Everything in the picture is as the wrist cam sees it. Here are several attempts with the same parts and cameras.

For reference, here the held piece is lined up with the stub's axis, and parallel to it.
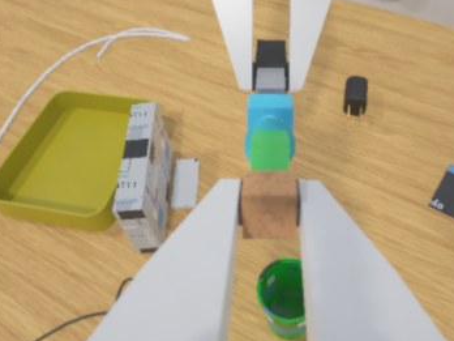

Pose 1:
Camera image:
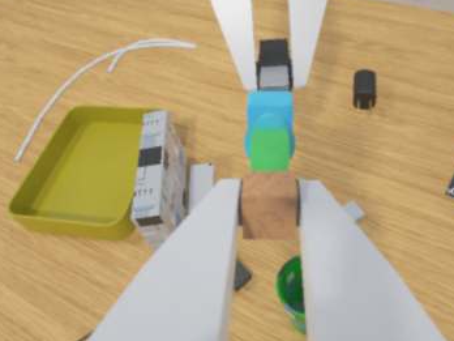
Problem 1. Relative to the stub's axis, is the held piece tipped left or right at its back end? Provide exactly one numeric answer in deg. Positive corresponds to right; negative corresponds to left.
0

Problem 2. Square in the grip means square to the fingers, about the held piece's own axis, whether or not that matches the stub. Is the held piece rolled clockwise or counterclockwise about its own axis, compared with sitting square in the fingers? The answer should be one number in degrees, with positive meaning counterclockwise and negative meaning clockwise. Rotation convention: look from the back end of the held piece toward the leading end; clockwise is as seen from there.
0

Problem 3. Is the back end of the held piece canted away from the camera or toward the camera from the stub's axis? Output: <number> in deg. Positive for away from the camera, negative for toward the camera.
2

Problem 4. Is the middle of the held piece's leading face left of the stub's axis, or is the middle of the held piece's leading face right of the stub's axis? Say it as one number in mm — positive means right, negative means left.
-2.5
